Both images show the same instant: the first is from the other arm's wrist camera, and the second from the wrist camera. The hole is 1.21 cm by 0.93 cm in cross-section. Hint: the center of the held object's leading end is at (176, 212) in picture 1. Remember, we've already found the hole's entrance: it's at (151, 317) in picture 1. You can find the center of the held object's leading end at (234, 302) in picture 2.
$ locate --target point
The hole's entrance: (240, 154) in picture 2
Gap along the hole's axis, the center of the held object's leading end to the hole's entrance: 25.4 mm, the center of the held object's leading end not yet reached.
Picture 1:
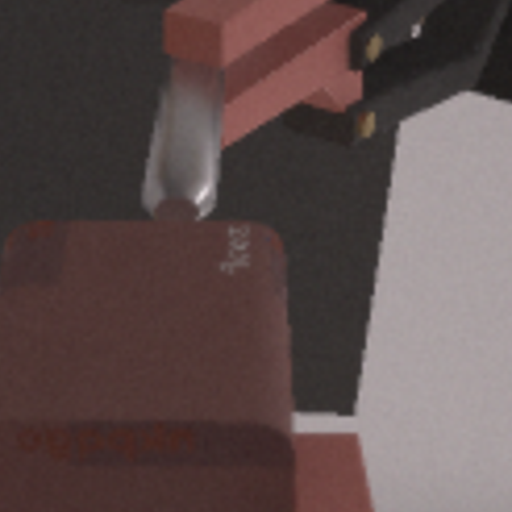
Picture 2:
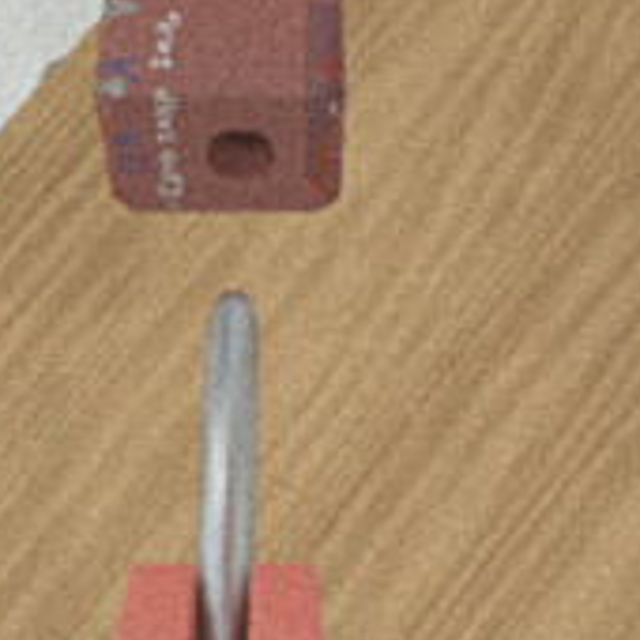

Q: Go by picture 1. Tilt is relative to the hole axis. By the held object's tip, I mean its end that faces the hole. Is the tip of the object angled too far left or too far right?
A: Too far left
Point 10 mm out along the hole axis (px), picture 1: (154, 272)
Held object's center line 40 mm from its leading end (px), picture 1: (194, 83)
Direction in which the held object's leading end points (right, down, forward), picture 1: [-0.03, 0.63, -0.78]
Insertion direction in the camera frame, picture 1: [0.01, 0.63, -0.78]
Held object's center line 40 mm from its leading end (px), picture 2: (224, 590)
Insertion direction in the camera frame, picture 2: [0.00, -0.95, 0.33]
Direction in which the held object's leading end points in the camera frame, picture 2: [0.01, -0.93, 0.36]
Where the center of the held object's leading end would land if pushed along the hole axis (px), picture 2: (238, 144)
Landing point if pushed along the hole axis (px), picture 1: (171, 318)
